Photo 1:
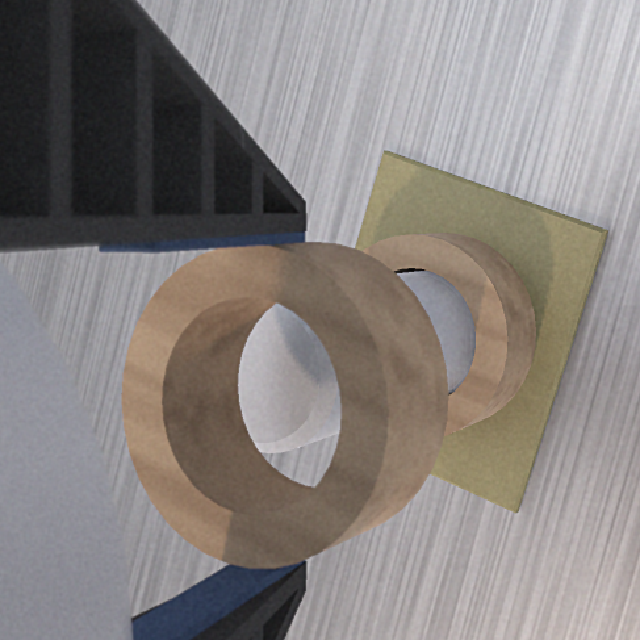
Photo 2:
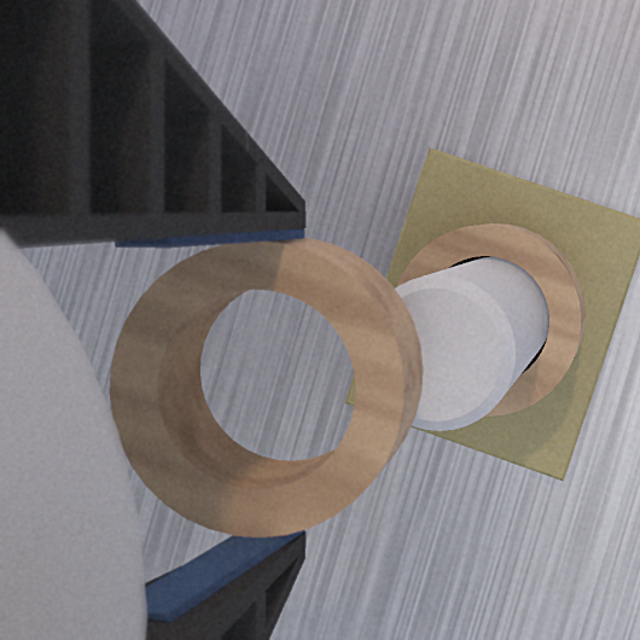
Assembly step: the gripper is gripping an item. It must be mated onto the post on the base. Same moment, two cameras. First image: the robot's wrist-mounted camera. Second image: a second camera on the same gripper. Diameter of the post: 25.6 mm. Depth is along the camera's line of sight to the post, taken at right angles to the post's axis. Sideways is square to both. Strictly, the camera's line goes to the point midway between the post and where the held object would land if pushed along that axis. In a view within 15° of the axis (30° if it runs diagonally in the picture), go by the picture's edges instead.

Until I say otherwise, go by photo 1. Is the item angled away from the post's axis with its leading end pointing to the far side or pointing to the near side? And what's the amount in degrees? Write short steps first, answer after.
If it were straight, the item would be seen about 33° from end-on
It's seen about 36° from end-on
Its back end leans 36 - 33 = 3° to the far side, so its leading end points to the near side
Final answer: 3 degrees to the near side

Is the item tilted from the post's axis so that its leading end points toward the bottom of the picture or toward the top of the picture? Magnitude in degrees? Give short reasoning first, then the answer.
Leading end at (319, 388)
10 mm back along its center line: (273, 399)
If it were straight, that would be at (276, 400)
The difference has a component of 1.7 px toward the top of the picture
At about 7.77 px/mm, that's 1.7 / 7.77 = 0.2 mm
Its back end leans asin(0.2 / 10) = 1° that way, so its leading end points toward the bottom of the picture
Final answer: 1 degree down

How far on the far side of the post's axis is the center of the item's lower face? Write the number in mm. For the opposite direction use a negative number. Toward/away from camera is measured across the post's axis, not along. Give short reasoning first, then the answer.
Photo 1: leading end at (319, 388), post at (259, 373)
Photo 2: leading end at (289, 370), post at (435, 354)
Let g be the gap along the axis, d the offset away from photo 1's camera, and s the offset downward in photo 1
s ≈ 4.4 mm
In photo 1 it looks -7.3 mm out along the axis: 0.59 g + 0.81 d - 0.02 s = -7.3
In photo 2 it looks 19.2 mm out along the axis: 0.25 g - 0.91 d - 0.33 s = 19.2
Solving: g = 13.7 mm, d = -18.9 mm
Final answer: -18.9

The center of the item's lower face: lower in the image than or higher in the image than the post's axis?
lower
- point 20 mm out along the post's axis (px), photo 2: (406, 374)
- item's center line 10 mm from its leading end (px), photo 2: (268, 382)
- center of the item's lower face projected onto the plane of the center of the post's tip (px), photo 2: (319, 357)
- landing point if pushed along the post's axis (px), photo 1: (370, 374)

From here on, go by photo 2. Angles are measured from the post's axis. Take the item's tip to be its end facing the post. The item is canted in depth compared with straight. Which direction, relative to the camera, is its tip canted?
Away from the camera

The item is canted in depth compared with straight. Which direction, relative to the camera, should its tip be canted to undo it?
Toward the camera

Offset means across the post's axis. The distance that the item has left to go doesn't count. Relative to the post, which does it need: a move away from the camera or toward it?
toward

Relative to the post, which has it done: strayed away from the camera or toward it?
away
